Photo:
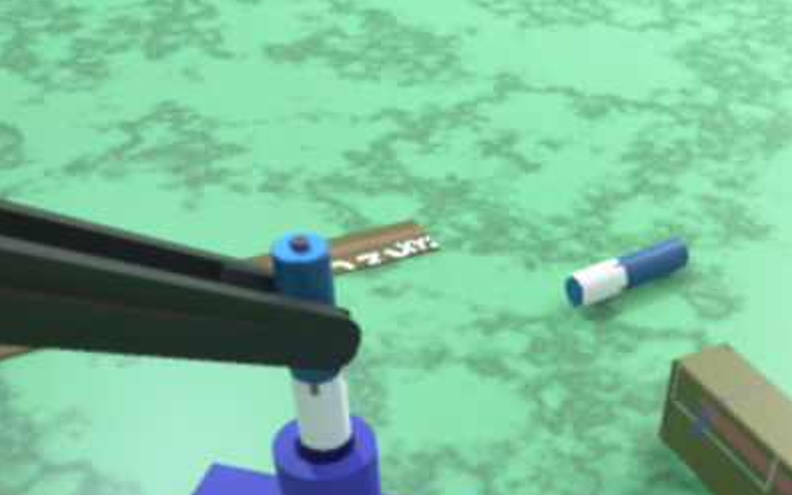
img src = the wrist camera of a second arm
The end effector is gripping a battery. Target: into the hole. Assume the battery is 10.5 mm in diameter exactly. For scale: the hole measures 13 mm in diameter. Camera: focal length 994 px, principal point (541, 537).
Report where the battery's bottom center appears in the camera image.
(325, 434)
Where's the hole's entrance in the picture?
(324, 444)
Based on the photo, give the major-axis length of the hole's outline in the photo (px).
62 px
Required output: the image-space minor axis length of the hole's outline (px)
40 px
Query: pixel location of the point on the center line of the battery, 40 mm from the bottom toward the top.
(302, 266)
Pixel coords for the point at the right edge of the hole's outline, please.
(355, 440)
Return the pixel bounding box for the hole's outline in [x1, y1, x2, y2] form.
[293, 424, 355, 464]
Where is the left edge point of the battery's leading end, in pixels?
(300, 436)
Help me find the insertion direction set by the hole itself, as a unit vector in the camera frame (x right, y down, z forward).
[-0.06, 0.68, 0.73]
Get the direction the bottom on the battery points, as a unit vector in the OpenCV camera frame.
[-0.06, 0.68, 0.73]
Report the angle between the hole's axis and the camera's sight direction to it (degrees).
49°
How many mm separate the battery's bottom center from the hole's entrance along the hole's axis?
2.7 mm
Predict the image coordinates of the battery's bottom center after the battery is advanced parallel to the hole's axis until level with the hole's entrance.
(326, 443)
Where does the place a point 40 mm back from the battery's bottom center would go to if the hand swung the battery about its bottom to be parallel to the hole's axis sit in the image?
(302, 266)
